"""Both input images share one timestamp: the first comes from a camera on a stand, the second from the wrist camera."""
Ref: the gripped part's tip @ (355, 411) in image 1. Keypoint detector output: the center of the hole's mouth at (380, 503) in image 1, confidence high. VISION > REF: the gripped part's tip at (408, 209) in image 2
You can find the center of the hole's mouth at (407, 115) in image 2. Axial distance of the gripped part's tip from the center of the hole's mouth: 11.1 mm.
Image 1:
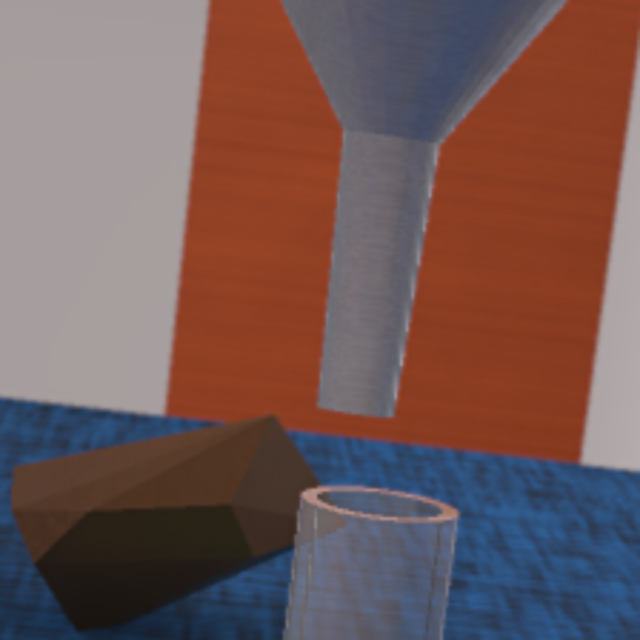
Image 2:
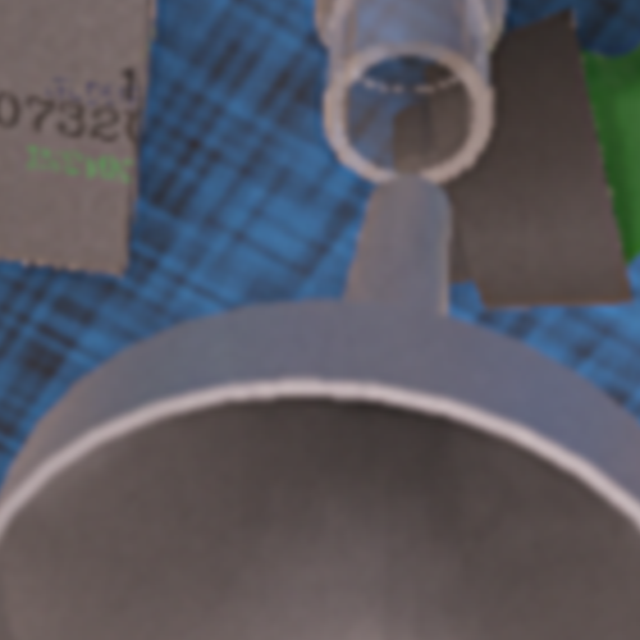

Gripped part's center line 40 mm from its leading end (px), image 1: (401, 62)
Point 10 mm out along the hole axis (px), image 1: (390, 420)
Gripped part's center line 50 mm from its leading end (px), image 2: (366, 496)
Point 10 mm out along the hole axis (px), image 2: (407, 160)
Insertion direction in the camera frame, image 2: [0.06, -0.53, 0.85]
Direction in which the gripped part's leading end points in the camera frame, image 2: [0.12, -0.47, 0.87]
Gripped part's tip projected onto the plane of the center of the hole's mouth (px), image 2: (409, 158)
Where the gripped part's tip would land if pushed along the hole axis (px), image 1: (344, 505)
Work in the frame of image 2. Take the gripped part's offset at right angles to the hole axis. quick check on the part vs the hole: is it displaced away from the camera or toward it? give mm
away from the camera, 5.4 mm
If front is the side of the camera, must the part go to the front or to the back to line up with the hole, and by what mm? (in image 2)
To the front, 5.4 mm.
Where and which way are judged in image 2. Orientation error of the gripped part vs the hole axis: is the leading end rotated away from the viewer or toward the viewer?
Away
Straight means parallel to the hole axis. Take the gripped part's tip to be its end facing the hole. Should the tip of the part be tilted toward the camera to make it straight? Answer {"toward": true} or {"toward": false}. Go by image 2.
{"toward": true}
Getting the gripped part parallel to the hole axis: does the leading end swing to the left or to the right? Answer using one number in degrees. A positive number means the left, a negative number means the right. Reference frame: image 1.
-0.6
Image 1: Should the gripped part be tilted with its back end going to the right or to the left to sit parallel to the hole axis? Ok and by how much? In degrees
Left, 0.6°
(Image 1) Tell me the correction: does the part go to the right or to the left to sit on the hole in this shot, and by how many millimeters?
To the right, 4.2 millimeters
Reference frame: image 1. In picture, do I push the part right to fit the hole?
Yes
